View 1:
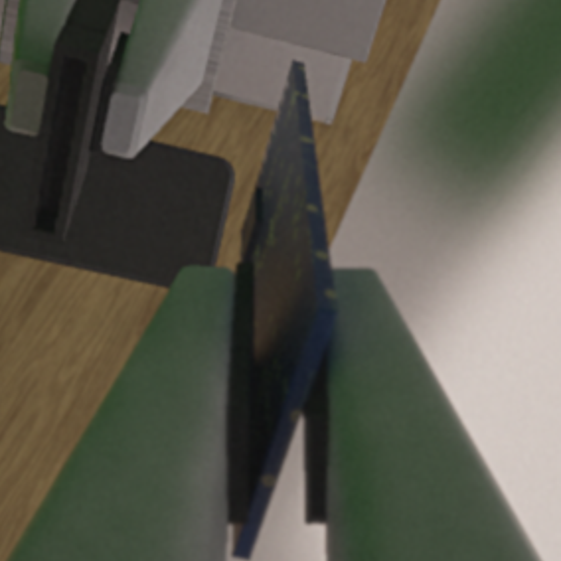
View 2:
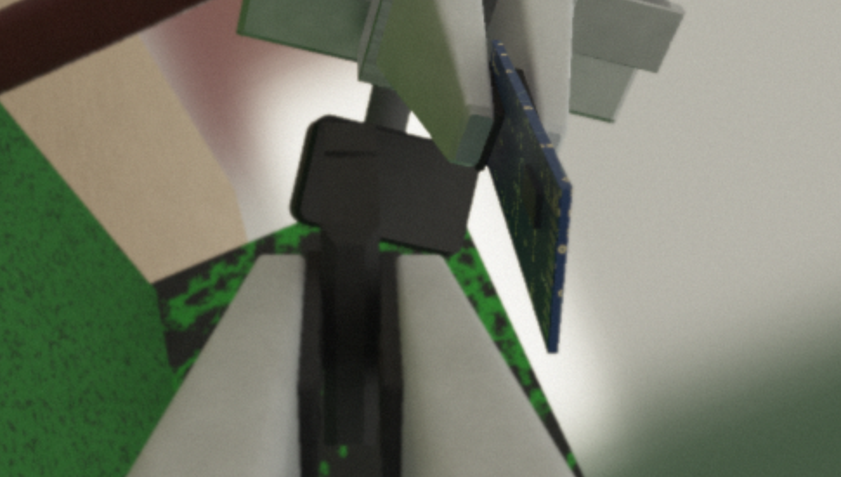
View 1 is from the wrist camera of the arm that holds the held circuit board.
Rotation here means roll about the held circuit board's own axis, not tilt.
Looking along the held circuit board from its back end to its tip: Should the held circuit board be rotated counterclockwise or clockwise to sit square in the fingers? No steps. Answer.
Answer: counterclockwise
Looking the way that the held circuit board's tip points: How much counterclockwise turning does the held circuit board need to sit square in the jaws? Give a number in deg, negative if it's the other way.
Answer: +16
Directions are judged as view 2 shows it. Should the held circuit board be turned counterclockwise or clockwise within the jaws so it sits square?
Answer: clockwise
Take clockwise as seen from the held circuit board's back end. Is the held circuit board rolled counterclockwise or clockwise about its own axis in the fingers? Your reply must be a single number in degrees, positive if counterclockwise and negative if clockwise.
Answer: -16
